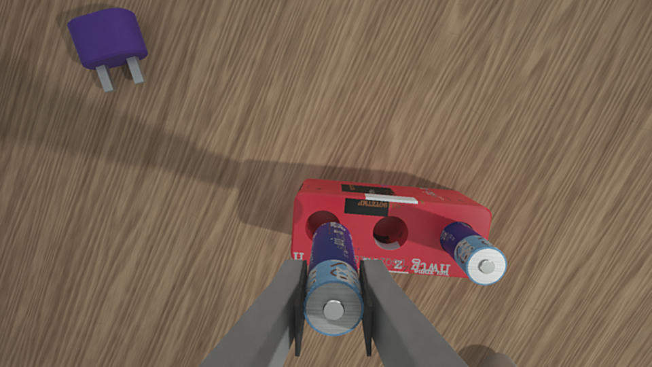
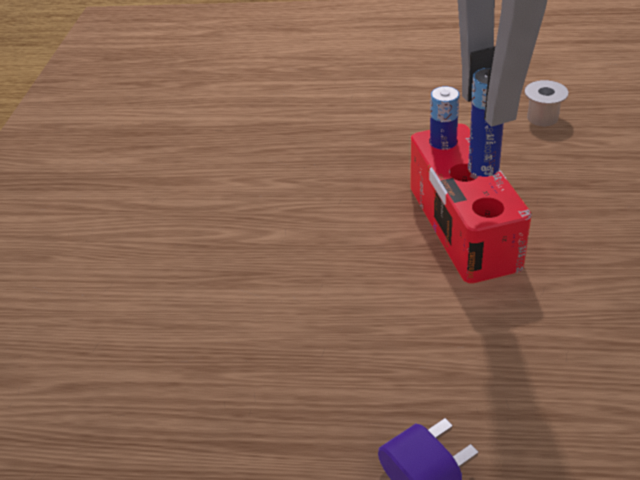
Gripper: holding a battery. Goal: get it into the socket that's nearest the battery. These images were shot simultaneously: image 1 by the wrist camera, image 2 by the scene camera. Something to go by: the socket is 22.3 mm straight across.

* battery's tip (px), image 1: (332, 240)
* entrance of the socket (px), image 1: (322, 227)
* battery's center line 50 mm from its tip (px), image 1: (333, 282)
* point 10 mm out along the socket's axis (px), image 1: (322, 232)
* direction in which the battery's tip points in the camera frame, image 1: [-0.01, -0.18, 0.98]
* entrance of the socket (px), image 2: (488, 207)
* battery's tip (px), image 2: (483, 167)
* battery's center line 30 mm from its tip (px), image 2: (486, 130)
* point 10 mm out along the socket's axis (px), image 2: (489, 196)
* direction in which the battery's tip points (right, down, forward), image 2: [0.07, 0.74, 0.66]
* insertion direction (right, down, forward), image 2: [0.07, 0.74, 0.67]
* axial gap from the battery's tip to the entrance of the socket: 31.1 mm
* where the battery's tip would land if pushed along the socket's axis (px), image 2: (480, 203)
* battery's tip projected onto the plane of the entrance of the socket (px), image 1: (332, 223)

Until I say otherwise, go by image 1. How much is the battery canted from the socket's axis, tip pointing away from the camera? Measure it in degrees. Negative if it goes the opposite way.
0

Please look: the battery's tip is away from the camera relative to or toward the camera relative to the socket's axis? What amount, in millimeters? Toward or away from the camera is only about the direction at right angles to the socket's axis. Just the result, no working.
toward, 2.8 mm

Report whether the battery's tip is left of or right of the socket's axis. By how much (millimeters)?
right, 5.8 mm

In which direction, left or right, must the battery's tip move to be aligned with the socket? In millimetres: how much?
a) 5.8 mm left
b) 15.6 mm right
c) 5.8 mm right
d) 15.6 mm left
a
